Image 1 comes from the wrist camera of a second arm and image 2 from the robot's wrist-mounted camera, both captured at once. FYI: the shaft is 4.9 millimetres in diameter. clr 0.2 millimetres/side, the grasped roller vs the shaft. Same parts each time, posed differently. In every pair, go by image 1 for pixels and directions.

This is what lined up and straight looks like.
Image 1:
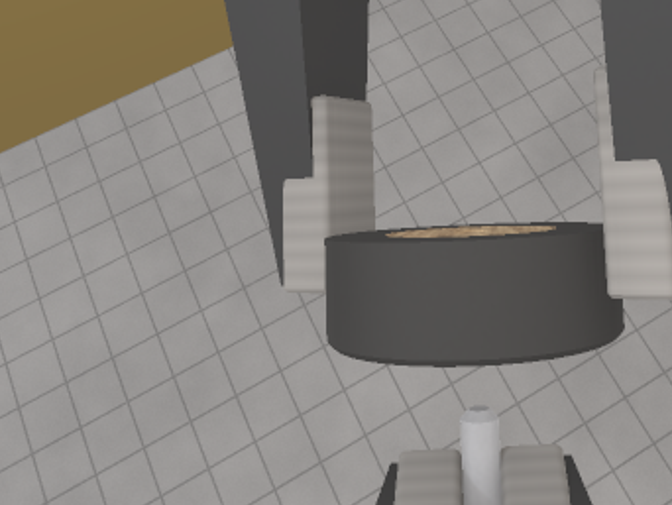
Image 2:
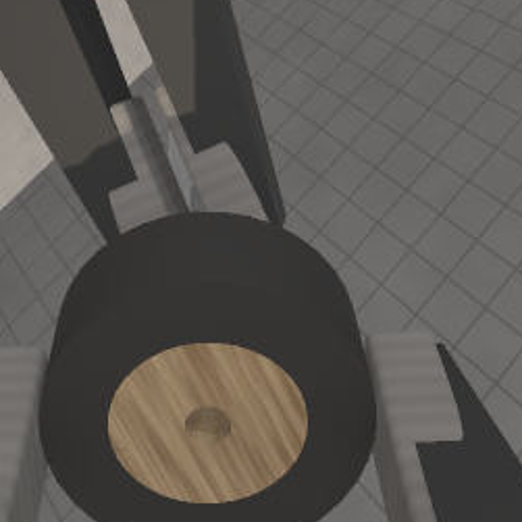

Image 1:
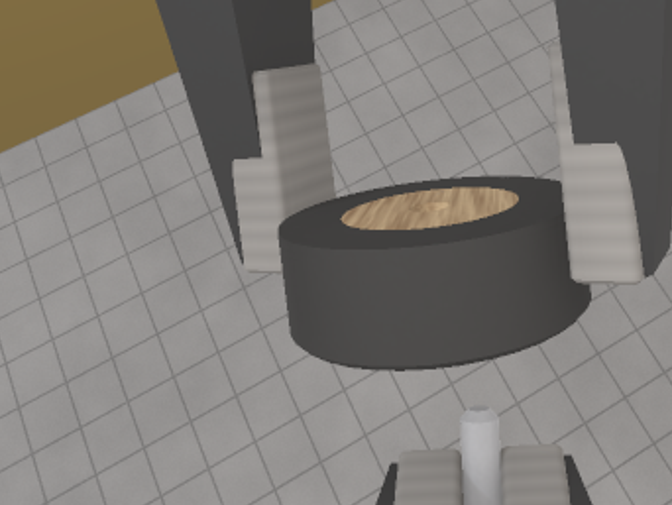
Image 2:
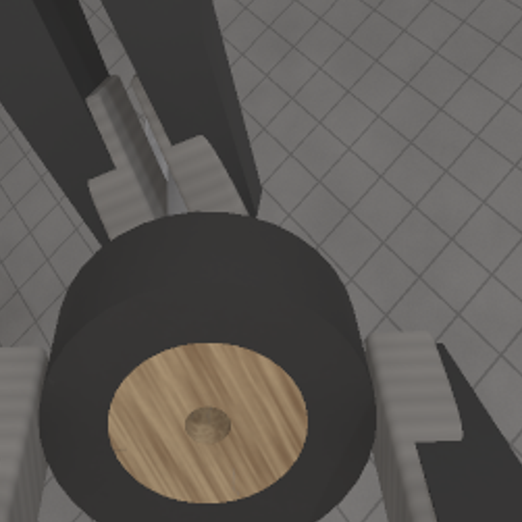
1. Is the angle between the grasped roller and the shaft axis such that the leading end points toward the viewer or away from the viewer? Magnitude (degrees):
11° away
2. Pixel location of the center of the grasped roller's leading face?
(441, 309)
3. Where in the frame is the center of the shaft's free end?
(478, 408)

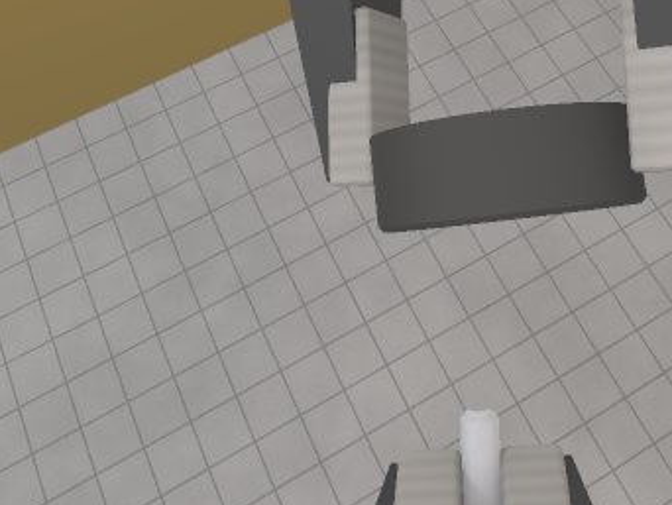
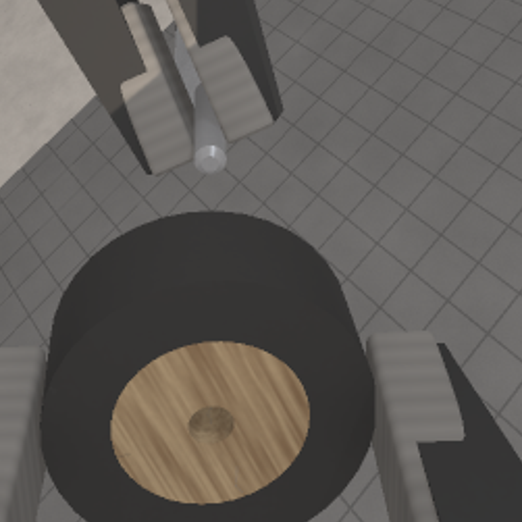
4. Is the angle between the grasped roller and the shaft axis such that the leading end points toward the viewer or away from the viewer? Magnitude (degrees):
2° toward
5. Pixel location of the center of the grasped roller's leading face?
(512, 217)
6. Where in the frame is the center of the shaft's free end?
(478, 408)

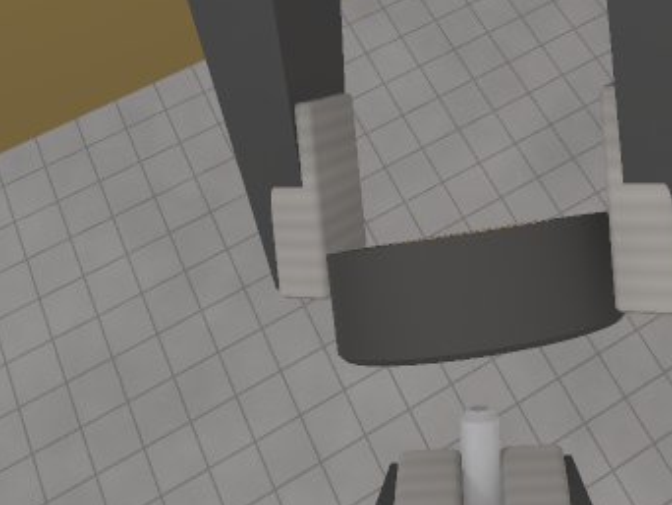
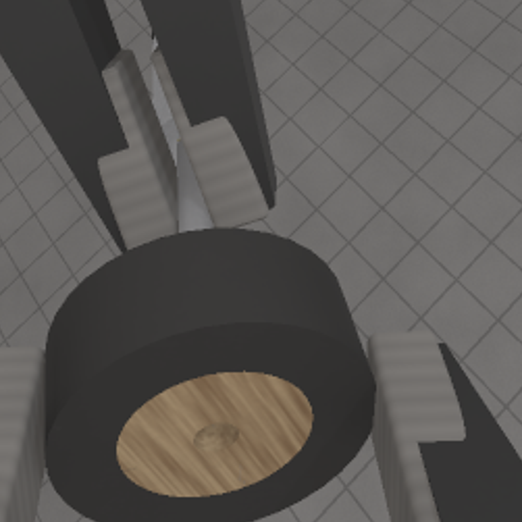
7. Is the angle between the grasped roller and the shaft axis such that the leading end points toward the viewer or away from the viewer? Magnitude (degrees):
3° toward
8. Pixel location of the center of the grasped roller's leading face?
(483, 334)
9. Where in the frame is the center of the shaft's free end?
(478, 408)

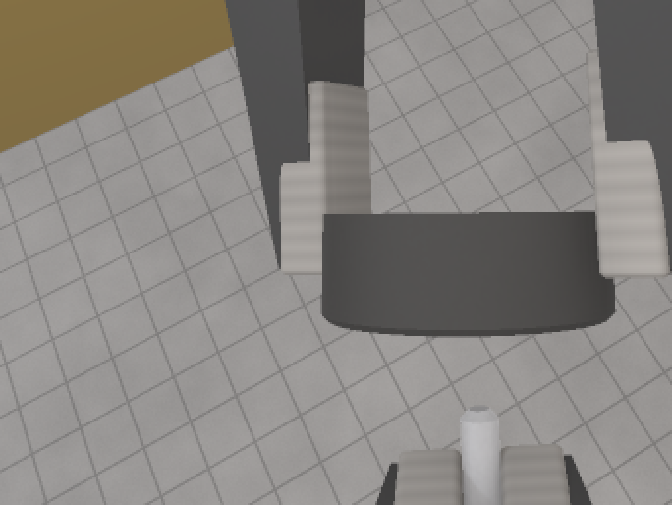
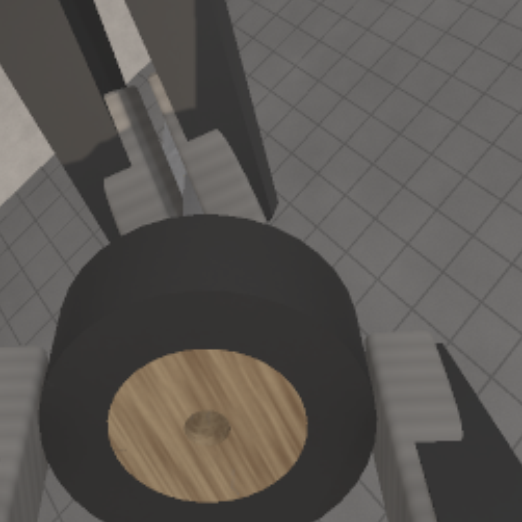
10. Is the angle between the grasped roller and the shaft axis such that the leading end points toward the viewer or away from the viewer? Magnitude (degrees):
2° toward
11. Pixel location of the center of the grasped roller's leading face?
(468, 315)
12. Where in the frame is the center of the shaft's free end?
(478, 408)
